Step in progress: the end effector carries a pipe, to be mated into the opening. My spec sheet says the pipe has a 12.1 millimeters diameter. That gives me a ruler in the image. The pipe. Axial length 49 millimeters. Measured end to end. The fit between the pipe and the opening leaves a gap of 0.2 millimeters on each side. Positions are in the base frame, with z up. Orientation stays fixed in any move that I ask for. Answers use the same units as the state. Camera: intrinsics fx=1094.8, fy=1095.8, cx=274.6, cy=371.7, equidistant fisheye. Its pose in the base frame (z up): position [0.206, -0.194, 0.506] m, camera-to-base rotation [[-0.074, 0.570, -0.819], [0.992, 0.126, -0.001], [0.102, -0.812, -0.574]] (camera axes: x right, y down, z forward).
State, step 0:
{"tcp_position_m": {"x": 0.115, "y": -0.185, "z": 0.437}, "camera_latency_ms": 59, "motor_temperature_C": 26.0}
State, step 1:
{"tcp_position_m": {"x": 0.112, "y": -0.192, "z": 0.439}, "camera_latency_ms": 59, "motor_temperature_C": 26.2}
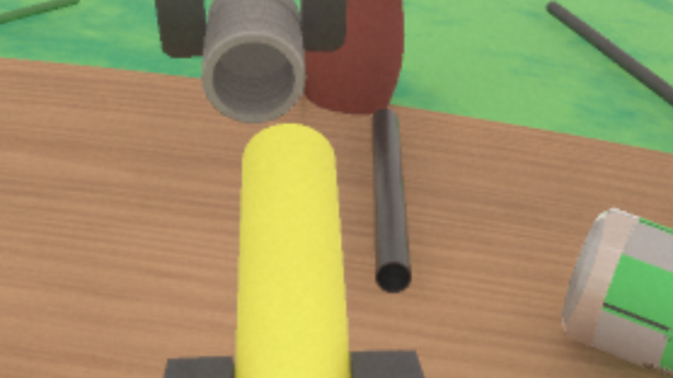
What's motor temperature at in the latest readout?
26.2 C
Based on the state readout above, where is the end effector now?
{"x": 0.112, "y": -0.192, "z": 0.439}
